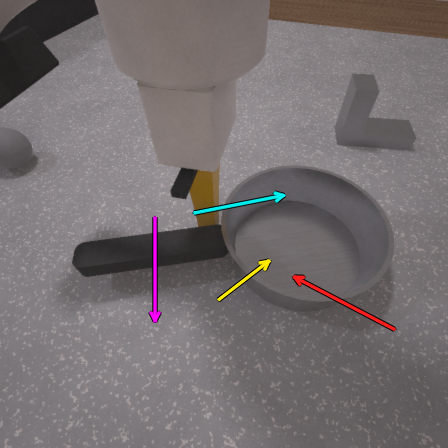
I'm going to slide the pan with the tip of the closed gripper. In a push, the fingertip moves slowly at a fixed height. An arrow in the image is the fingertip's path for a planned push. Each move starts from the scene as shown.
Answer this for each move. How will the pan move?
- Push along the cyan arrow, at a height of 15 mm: It slides, and turns clockwise by about 35° (seen from above).
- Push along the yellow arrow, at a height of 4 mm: It slides along with almost no turn.
